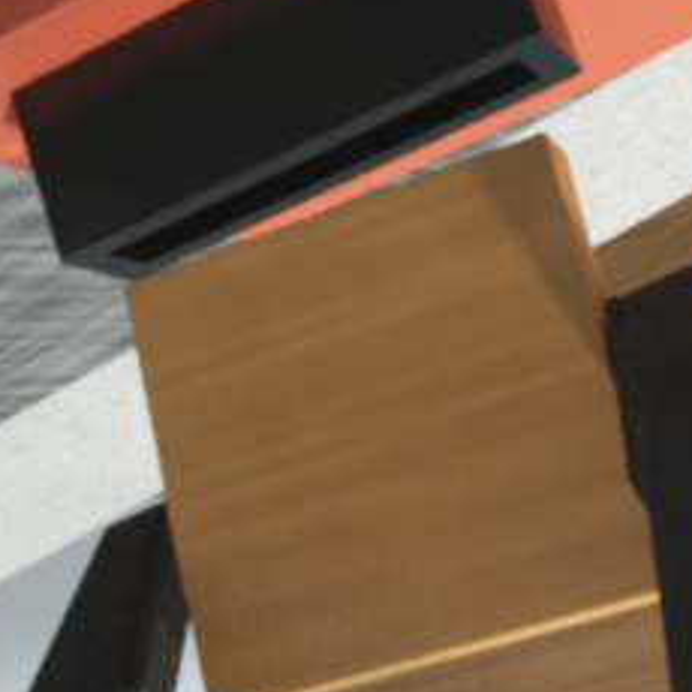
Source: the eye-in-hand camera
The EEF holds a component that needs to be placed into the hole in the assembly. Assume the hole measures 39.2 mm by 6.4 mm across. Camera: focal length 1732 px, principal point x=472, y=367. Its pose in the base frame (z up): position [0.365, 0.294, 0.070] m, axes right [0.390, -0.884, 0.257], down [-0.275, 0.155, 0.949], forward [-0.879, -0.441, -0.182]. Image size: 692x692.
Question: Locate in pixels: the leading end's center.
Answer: x=339, y=217
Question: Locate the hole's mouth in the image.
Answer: x=320, y=167
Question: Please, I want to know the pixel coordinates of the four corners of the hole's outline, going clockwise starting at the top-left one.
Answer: x=106, y=253, x=517, y=58, x=541, y=78, x=144, y=264
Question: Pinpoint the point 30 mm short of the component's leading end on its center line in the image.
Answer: x=422, y=568
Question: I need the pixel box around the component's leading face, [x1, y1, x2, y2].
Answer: [122, 129, 565, 297]
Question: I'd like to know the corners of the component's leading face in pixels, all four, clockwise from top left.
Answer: x=122, y=284, x=544, y=129, x=565, y=149, x=156, y=297
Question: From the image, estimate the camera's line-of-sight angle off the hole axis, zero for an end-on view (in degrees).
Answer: 70.4°
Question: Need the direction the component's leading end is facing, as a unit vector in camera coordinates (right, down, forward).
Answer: [-0.24, -0.94, 0.24]
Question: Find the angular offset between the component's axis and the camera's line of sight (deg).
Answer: 70.2°
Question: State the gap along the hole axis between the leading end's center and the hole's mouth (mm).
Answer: 4.7 mm
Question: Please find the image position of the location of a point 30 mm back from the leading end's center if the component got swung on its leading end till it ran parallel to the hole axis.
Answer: x=456, y=559
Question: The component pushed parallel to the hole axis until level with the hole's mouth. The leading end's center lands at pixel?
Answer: x=322, y=166
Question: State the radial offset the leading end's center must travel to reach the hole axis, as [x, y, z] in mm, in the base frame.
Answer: [-0.1, 0.1, 0.0]
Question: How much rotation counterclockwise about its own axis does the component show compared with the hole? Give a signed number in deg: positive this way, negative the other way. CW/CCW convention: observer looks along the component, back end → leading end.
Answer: -1.2
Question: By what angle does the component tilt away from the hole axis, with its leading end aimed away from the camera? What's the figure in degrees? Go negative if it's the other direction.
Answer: 2.0
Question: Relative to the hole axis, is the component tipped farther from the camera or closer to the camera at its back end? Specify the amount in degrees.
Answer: closer, 2.0°
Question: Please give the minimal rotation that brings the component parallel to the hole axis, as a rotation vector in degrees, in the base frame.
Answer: [6, 0, 0]
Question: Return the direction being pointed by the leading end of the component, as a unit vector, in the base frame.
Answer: [-0.05, -0.04, -1.00]
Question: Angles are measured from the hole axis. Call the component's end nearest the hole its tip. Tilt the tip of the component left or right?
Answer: Left
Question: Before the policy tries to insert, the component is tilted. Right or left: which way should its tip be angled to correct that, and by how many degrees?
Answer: Left, 5.2 degrees
